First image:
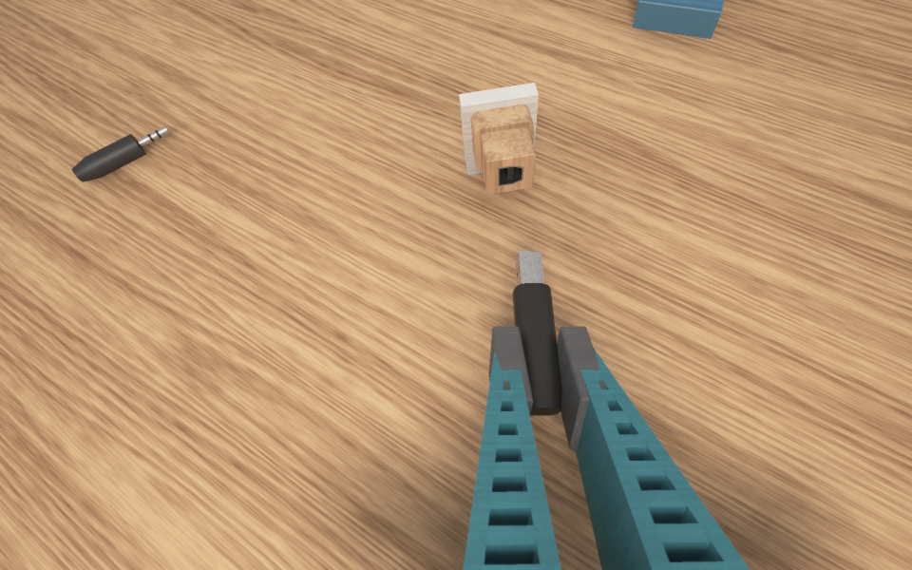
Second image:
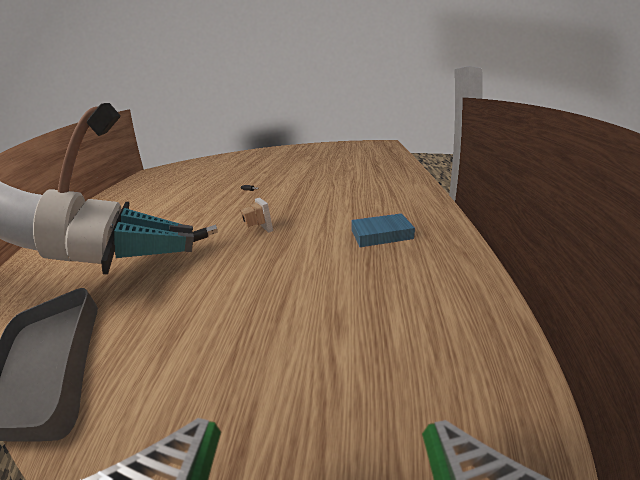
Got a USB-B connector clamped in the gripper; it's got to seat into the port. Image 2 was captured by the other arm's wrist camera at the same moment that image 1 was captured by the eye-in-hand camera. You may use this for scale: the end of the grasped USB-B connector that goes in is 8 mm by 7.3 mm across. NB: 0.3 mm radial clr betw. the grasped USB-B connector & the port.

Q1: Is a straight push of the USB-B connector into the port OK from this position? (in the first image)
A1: Not yet. Swing the USB-B connector's tail end 6.8° to the right, pivoting on its tip. Twist it 5.9° anticlockwise, as seen from its tail end. Move the USB-B connector 0.5 mm nearer to the camera. Then guide it straight in.
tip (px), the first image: (528, 256)
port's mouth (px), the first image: (510, 175)
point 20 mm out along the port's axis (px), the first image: (521, 221)
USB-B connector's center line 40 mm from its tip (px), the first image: (539, 377)
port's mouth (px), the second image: (243, 218)
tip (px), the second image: (217, 228)
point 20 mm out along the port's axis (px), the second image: (228, 224)
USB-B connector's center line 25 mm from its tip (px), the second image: (196, 235)
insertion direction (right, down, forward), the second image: [0.82, -0.34, 0.46]
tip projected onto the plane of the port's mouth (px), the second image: (243, 219)
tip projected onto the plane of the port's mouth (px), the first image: (509, 176)
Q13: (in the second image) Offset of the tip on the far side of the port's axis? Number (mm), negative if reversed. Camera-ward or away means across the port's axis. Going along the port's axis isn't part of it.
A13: 0.6
